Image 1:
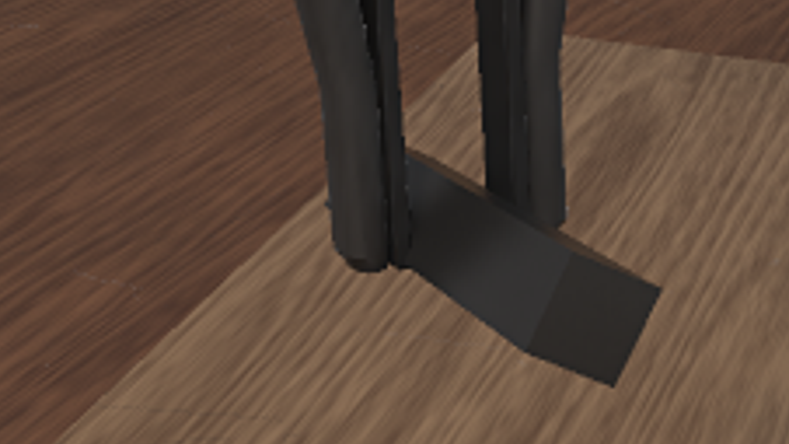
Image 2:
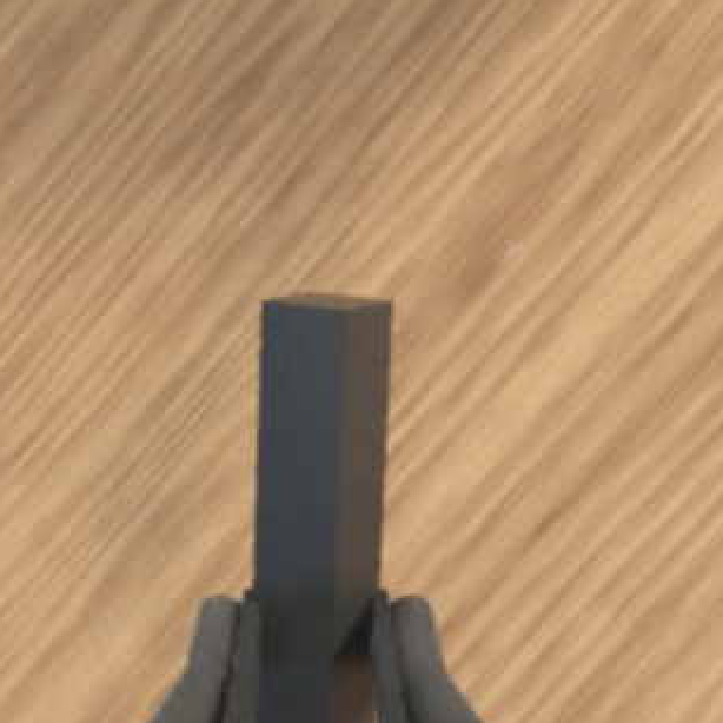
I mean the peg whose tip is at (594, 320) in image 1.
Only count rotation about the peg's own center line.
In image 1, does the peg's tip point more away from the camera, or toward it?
toward

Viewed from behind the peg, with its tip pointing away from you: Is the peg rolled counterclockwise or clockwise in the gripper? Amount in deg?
counterclockwise, 30°

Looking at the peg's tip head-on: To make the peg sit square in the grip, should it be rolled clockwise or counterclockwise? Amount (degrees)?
counterclockwise, 30°

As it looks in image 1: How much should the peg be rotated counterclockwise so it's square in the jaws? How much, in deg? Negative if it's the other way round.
30
